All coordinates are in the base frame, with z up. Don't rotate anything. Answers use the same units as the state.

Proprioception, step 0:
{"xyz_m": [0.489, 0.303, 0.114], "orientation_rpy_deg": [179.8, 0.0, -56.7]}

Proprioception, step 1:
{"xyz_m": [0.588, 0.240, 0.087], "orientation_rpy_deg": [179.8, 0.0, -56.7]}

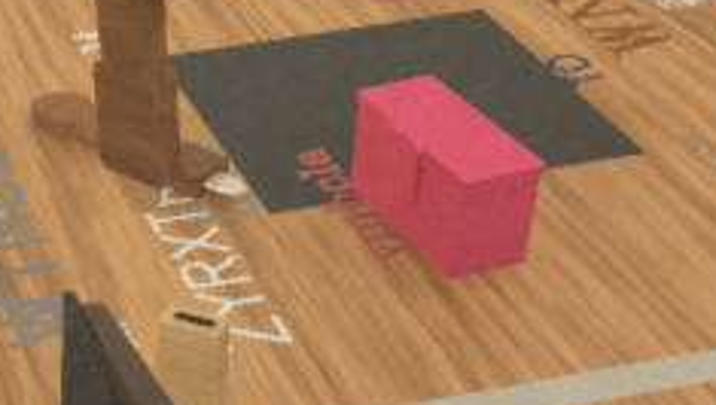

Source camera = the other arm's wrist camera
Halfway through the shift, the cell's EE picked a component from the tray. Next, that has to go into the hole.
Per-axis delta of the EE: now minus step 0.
[0.099, -0.063, -0.027]
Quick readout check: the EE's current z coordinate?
0.087
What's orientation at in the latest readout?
[179.8, 0.0, -56.7]
